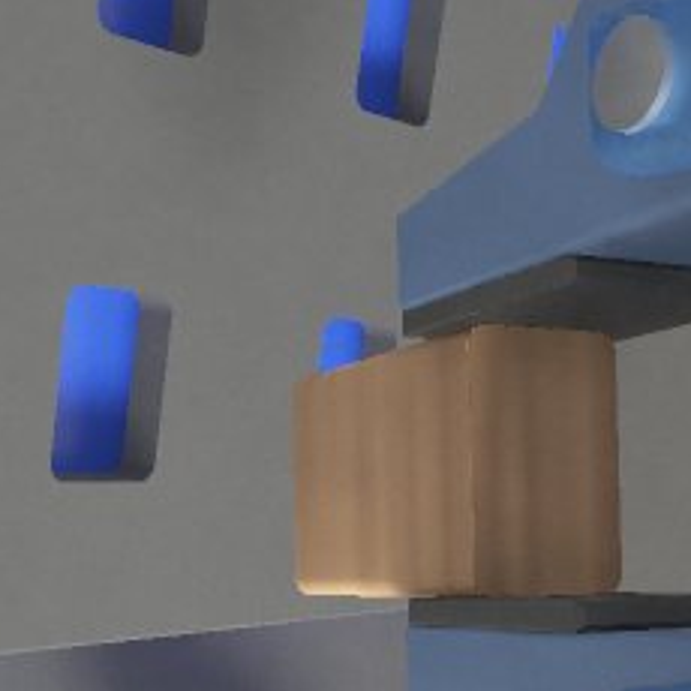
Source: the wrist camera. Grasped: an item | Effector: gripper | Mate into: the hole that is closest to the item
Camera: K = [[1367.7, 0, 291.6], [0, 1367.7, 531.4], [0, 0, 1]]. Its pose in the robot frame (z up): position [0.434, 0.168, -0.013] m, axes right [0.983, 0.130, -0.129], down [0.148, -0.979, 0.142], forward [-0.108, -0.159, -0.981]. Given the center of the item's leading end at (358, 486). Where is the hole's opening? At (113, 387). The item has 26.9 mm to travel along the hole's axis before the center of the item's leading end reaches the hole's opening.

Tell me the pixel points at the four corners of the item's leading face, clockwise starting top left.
(291, 377), (417, 383), (422, 591), (296, 595)
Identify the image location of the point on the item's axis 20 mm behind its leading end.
(527, 464)
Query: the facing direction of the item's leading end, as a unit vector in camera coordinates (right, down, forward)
[-0.43, 0.03, 0.90]
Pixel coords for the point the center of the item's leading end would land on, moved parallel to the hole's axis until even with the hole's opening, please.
(114, 427)
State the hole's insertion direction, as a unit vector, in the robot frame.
[-0.81, 0.00, -0.59]
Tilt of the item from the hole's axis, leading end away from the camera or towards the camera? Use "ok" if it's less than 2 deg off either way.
Away
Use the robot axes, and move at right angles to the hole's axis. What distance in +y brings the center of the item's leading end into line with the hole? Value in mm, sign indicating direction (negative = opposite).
3
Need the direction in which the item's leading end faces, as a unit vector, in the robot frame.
[-0.52, -0.23, -0.82]
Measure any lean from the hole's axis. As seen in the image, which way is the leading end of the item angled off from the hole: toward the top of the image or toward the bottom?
bottom
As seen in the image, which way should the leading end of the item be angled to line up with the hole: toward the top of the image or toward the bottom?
top
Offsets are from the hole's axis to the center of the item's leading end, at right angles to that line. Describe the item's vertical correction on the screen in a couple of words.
Move it up
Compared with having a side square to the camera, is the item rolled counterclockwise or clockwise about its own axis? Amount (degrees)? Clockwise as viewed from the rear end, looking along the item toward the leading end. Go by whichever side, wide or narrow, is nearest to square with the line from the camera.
Clockwise, 7 deg
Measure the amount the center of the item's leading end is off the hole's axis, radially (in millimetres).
3 mm
